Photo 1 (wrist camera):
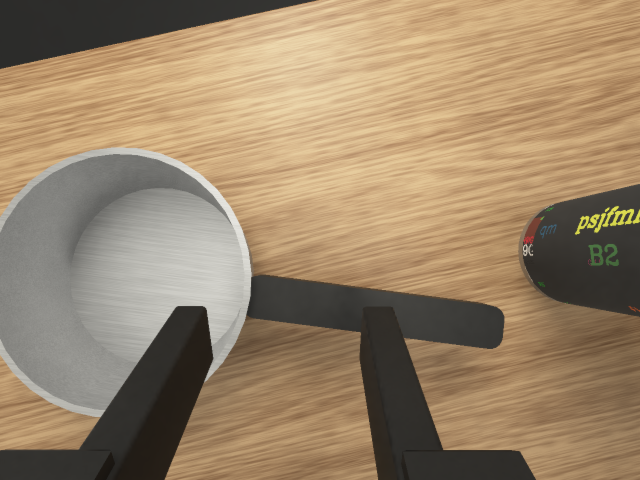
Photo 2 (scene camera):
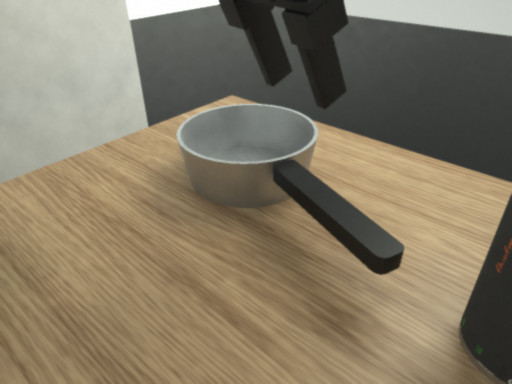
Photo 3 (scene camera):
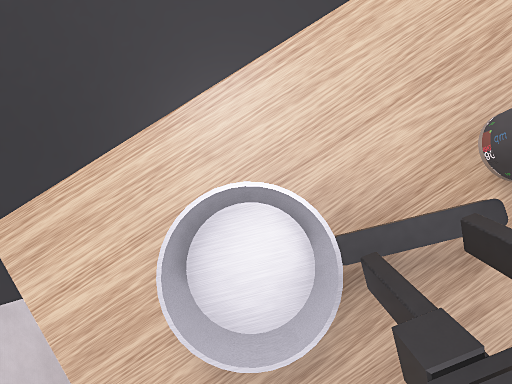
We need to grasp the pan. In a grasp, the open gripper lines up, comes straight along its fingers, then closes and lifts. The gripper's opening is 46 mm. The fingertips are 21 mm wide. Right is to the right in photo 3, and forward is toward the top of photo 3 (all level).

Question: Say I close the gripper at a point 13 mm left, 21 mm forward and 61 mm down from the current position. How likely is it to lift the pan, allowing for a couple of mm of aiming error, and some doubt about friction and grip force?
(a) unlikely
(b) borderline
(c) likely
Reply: a
